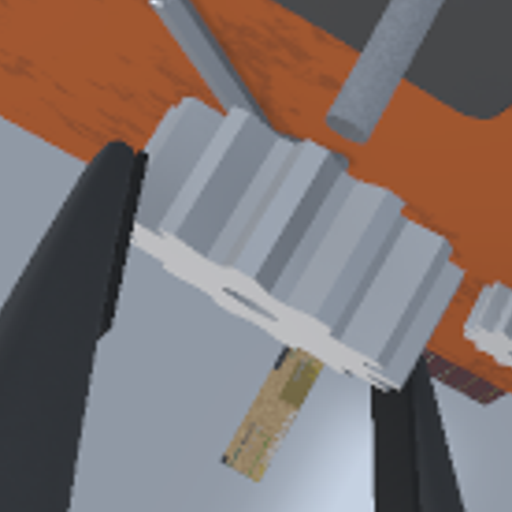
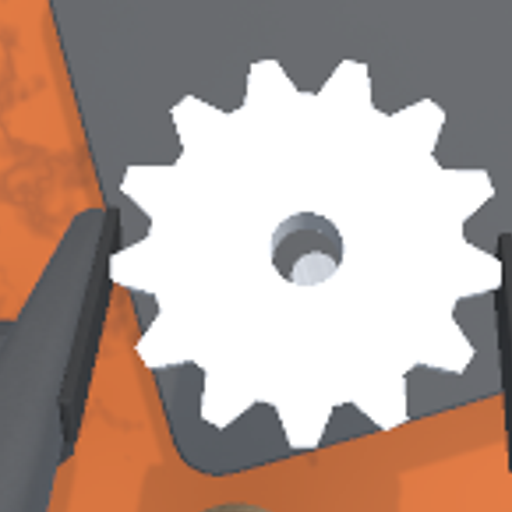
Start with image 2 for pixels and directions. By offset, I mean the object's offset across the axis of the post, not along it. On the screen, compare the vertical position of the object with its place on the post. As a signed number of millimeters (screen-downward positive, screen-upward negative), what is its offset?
-2 mm
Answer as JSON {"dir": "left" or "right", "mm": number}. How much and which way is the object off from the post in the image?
{"dir": "left", "mm": 1}
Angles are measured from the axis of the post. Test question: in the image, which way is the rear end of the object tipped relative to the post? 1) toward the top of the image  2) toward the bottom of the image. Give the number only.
1
